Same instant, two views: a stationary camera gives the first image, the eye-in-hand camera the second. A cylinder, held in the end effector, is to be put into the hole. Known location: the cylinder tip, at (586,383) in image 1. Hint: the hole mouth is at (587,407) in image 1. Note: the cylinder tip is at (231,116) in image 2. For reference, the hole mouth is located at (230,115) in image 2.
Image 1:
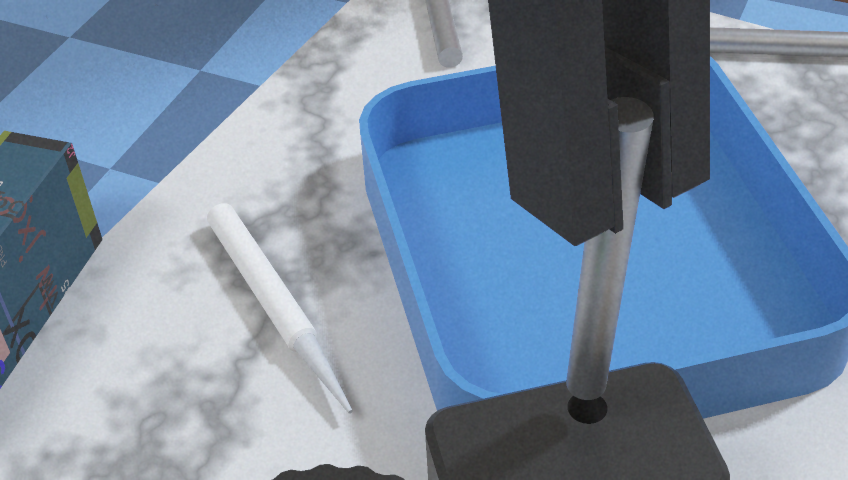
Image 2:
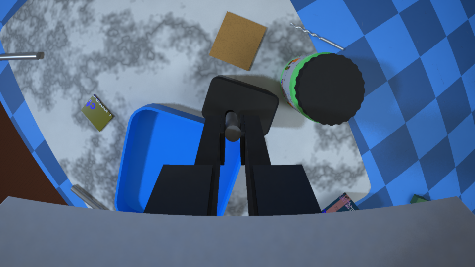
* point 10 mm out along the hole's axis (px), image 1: (590,378)
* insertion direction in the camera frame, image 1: [0.04, 0.71, 0.71]
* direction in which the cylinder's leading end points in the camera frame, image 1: [0.01, 0.66, 0.75]
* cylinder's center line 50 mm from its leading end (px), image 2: (232,126)
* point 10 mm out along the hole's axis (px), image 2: (230,117)
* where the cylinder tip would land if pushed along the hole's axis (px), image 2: (231,114)
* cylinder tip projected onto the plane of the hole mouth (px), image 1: (583,410)
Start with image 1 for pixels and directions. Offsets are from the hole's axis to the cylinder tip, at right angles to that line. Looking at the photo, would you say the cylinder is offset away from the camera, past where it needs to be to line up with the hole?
No
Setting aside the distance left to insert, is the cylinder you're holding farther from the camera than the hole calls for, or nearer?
Nearer
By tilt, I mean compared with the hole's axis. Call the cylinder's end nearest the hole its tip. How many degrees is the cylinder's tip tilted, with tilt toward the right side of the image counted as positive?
-2°
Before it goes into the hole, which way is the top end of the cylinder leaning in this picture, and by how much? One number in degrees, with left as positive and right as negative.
-2°
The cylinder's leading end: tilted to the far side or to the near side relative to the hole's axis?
far side
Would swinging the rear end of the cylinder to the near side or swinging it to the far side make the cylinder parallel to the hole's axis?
far side
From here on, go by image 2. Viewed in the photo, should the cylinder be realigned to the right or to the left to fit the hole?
Left
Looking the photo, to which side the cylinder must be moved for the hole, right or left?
Left
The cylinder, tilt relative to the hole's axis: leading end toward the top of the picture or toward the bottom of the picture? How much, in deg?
down, 4°
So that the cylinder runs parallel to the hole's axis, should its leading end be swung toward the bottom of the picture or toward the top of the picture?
up
